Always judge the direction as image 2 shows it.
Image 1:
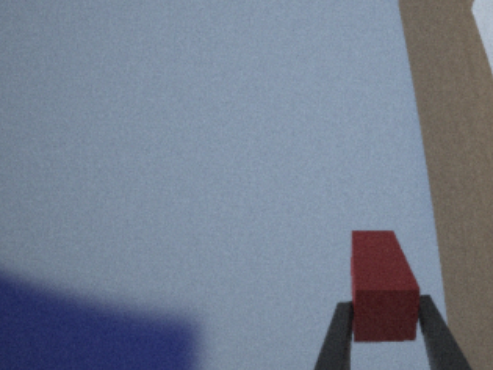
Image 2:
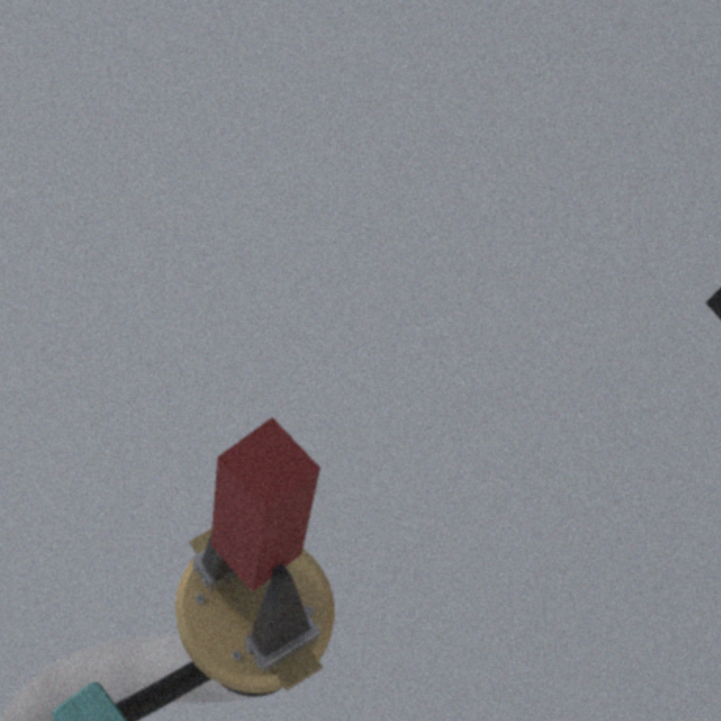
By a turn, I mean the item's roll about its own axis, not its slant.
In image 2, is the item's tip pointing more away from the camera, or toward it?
Toward

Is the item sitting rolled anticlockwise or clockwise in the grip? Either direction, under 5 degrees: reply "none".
Anticlockwise
